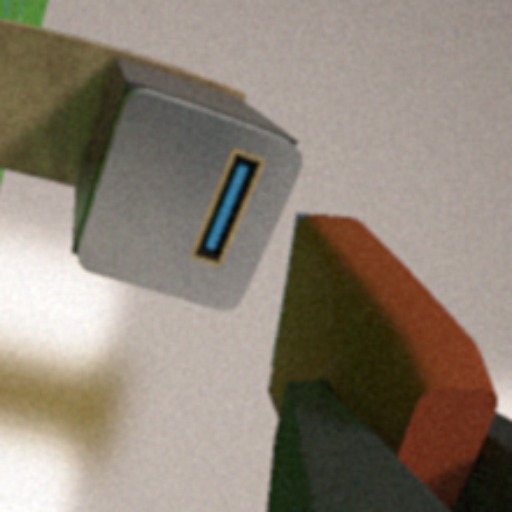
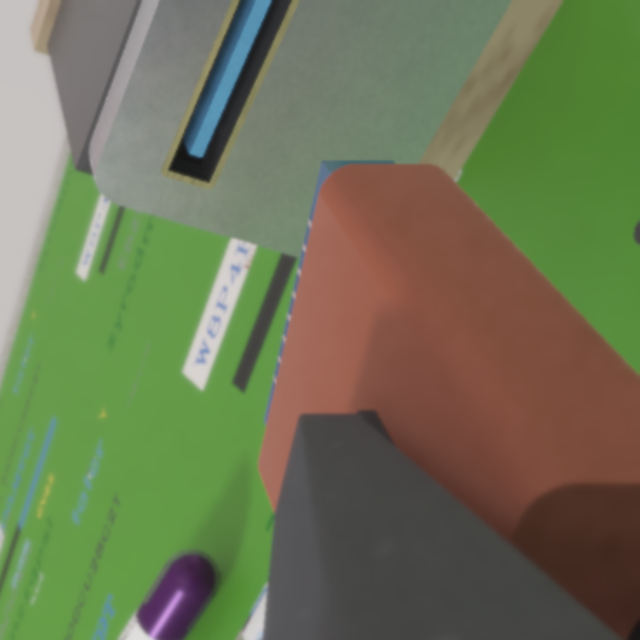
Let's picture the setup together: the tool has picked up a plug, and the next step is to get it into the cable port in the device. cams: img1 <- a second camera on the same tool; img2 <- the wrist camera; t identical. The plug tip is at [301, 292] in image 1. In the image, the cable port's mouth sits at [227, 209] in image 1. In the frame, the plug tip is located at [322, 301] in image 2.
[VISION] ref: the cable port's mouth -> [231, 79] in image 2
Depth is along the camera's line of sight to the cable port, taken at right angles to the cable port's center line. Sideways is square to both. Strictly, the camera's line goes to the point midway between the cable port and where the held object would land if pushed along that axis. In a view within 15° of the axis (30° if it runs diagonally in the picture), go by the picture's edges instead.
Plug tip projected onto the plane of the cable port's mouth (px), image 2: [215, 113]
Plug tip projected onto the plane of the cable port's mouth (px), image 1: [234, 192]
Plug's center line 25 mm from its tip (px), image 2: [411, 458]
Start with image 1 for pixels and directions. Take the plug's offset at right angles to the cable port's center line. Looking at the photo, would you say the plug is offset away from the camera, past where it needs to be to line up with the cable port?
No
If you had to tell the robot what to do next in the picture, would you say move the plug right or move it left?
I'd say move it left.
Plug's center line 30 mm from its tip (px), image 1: [368, 406]
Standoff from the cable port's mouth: 52.7 mm
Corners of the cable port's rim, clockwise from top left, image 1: [235, 152], [261, 162], [218, 263], [194, 255]
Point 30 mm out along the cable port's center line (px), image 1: [257, 260]
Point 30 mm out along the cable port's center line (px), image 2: [287, 165]
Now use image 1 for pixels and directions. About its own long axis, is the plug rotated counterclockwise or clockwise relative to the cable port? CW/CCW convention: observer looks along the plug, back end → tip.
Counterclockwise
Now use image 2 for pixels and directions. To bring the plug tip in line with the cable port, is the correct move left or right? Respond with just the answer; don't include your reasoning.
Right
